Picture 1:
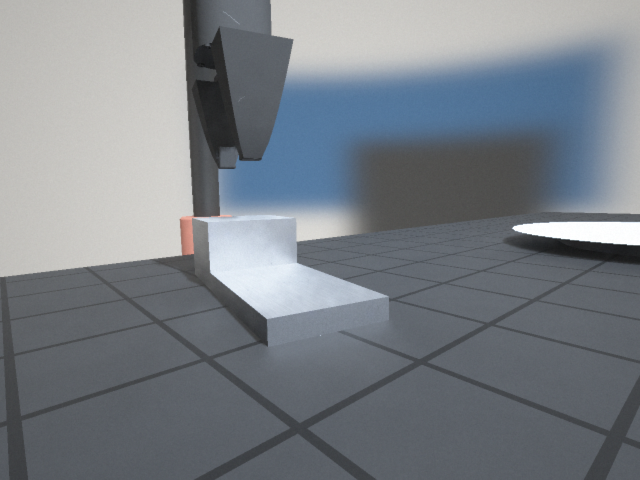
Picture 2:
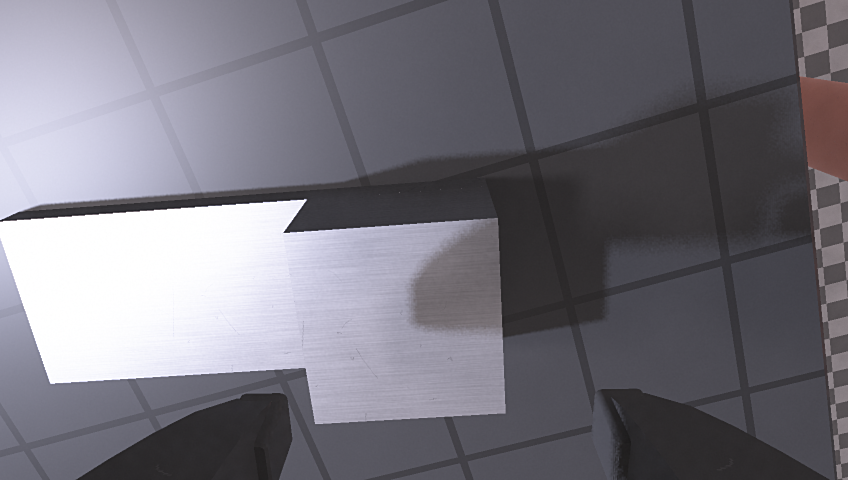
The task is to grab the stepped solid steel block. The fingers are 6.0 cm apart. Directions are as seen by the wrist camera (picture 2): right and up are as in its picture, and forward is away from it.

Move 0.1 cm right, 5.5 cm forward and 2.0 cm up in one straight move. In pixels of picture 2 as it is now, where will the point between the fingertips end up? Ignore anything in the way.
(438, 291)

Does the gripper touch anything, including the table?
Yes
